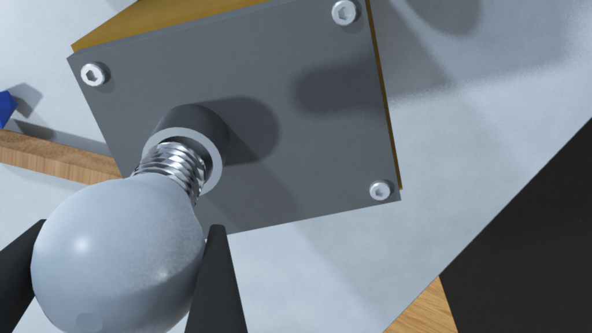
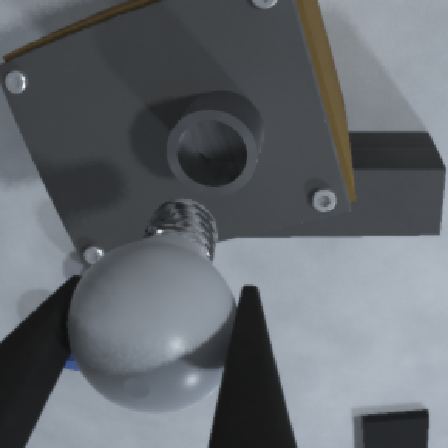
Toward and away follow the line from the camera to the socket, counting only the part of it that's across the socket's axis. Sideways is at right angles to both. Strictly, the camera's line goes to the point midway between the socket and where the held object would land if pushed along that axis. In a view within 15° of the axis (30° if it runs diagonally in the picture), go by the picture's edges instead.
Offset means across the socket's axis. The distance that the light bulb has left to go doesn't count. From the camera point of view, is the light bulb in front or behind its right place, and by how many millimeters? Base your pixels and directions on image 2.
Behind, 8.8 mm

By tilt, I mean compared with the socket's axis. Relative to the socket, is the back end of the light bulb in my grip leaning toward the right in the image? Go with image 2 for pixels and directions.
Yes

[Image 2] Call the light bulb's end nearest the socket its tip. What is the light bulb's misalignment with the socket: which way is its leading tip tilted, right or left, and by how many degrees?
Left, 2 degrees
